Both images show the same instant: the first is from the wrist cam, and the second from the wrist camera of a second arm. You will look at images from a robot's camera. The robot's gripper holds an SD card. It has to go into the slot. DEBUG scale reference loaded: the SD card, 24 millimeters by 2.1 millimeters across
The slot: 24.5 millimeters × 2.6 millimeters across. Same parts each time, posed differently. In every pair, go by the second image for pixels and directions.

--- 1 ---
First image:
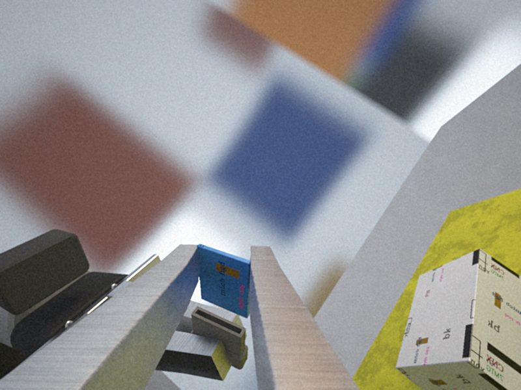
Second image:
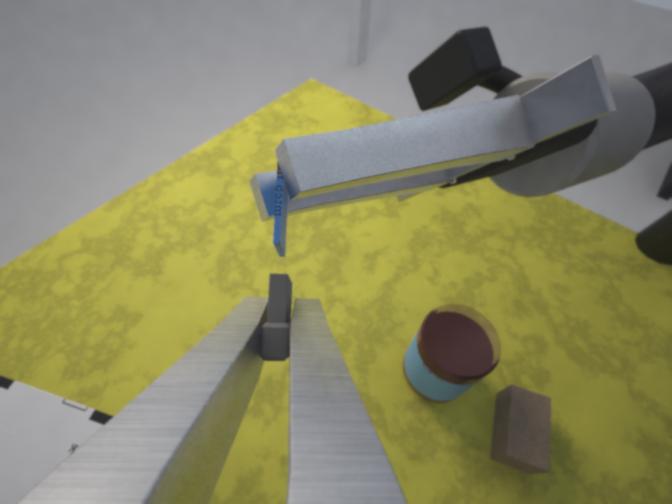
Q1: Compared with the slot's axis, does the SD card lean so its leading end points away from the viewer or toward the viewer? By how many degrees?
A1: 0.6 degrees away
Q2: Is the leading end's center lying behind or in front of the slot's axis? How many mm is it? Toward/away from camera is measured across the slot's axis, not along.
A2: 2.8 mm behind
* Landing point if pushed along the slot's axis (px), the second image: [278, 279]

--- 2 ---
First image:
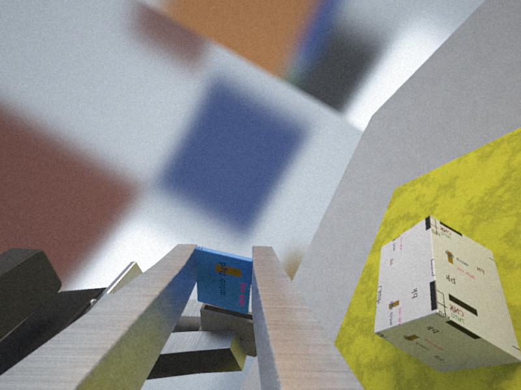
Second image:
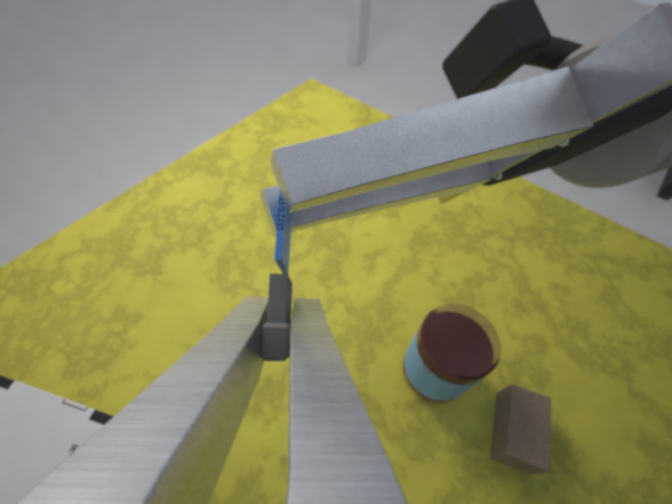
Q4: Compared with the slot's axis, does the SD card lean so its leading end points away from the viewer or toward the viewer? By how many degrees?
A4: 2.1 degrees toward
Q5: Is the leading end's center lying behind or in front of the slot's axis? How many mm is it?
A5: 3.1 mm in front
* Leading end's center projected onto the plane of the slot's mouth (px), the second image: [281, 277]

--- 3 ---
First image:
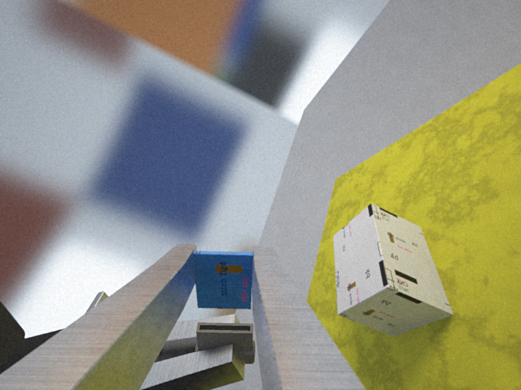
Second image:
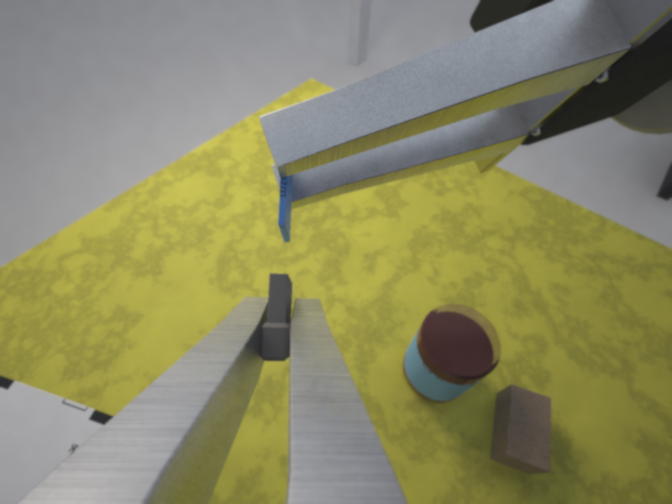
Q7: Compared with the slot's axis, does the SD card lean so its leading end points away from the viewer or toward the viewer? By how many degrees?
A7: 0.0 degrees
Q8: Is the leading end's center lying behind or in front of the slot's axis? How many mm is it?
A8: 0.0 mm
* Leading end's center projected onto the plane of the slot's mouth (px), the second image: [282, 279]

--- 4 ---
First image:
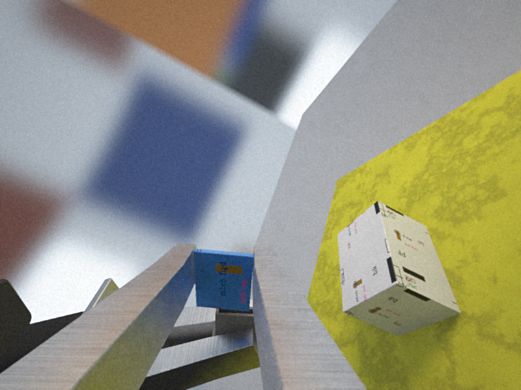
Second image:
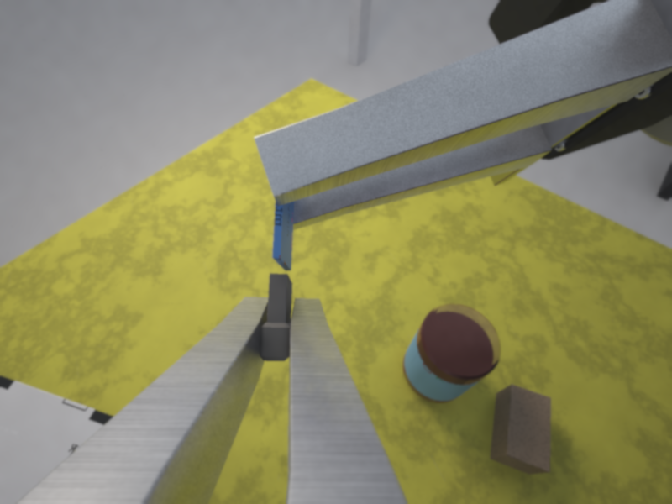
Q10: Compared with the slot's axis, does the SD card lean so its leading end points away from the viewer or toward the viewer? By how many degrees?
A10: 0.0 degrees
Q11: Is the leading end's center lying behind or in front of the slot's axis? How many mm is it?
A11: 10.2 mm in front
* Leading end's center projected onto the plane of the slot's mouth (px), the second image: [282, 275]
